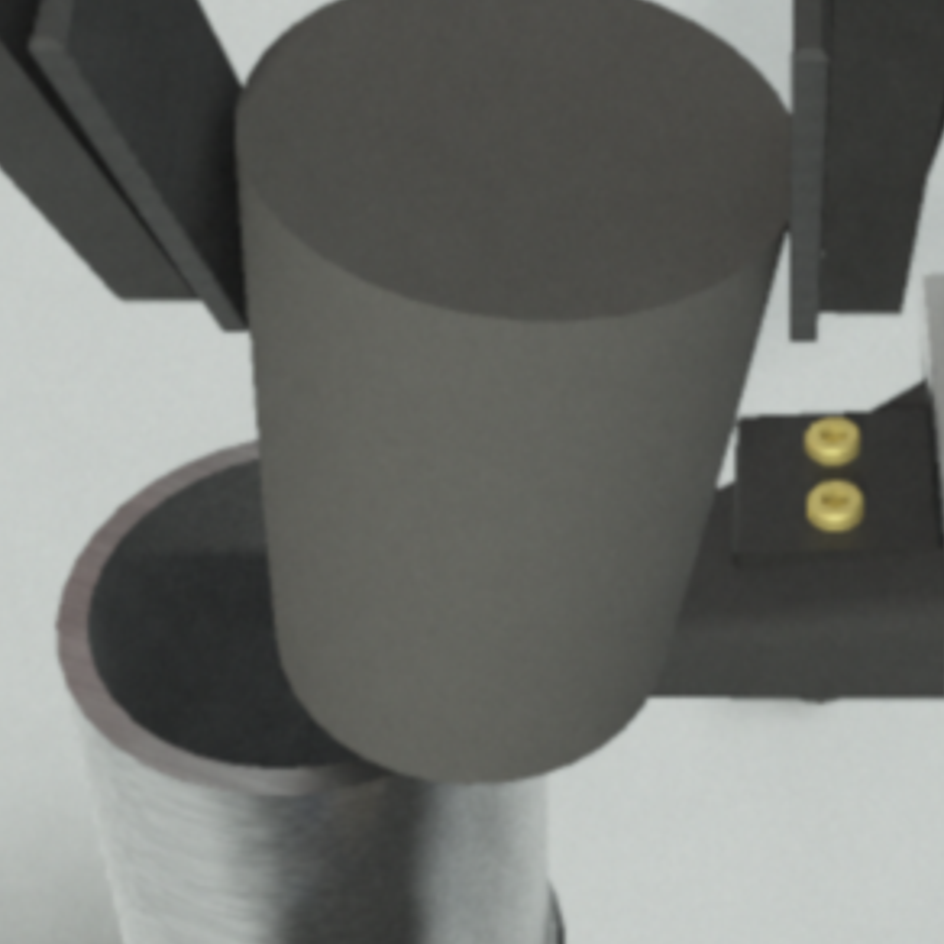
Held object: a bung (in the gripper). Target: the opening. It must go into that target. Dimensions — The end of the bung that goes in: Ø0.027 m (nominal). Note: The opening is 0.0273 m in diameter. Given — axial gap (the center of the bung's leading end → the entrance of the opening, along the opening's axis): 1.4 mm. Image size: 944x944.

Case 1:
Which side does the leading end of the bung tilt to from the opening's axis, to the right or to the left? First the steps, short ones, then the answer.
Leading end at (475, 620)
30 mm back along its center line: (510, 268)
If it were straight, that would be at (462, 250)
The difference has a component of 45.6 px to the right
At about 18.65 px/mm, that's 45.6 / 18.65 = 2.4 mm
Its rear end leans asin(2.4 / 30) = 5° that way, so its leading end points to the left
Final answer: Left
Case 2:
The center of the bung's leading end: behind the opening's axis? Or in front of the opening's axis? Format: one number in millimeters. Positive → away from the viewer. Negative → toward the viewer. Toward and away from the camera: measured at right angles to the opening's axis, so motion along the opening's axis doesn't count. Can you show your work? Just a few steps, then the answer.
Leading end at (475, 620), opening at (306, 597)
Gap along the axis ≈ 1.4 mm
Pushed straight in, it lands at (475, 634)
Its miss has a component of 53.5 px toward the viewer
Scale that way ≈ 11.73 px/mm
Offset = 53.5 / 11.73 = 4.6 mm
Final answer: -4.6
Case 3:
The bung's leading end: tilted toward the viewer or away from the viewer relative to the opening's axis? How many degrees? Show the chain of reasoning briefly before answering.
If it were straight, the bung would be seen about 41° from end-on
It's seen about 39° from end-on
Its rear end leans 41 - 39 = 2° toward the viewer, so its leading end points away from the viewer
Final answer: 2 degrees away
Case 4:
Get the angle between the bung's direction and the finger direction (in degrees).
27
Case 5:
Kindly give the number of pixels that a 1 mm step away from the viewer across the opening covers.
11.5
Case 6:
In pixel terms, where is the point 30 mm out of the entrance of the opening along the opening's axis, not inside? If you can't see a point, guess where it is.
(265, 231)
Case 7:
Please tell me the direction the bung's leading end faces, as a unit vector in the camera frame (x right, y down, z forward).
[-0.15, 0.73, 0.67]
